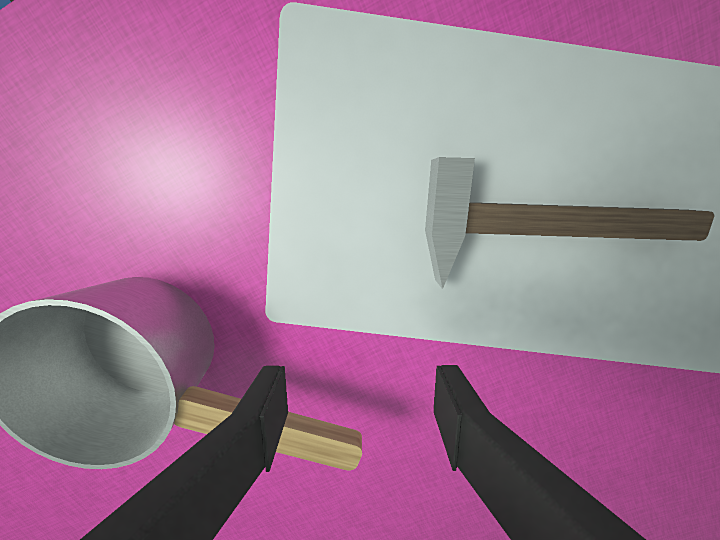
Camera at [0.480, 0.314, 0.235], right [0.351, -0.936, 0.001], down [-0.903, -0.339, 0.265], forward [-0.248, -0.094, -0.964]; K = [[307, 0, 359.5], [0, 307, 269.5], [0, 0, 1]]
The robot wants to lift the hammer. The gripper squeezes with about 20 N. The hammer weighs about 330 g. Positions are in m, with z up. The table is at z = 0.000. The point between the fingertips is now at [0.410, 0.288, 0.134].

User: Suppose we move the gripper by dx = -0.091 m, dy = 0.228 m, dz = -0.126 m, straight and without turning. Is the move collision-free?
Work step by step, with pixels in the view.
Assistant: Path of the gripper's tip: [360, 389] to [43, 291]
Height above the table: 0.134 m to 0.009 m
After 0.143 m, a finger hits the pan at [90, 306].
Answer: No

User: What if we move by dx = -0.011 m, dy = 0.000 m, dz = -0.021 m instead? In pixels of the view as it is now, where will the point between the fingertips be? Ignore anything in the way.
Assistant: [351, 379]

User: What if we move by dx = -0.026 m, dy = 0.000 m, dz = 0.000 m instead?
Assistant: [337, 441]
